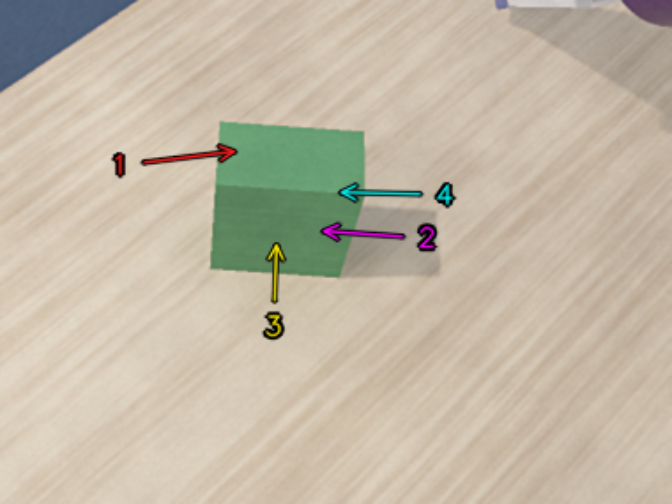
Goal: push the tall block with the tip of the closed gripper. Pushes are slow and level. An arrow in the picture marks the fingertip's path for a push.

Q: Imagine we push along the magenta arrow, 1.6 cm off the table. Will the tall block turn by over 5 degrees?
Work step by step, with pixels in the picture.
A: The push goes from (402, 236) to (324, 231).
In the picture, it goes mostly left.
The center of mass is at (282, 204). Projected to the push's height, it's at (278, 228).
The push's line passes through the center of mass.
Pushing left, through the center of mass, slides it with almost no turn.
Answer: No
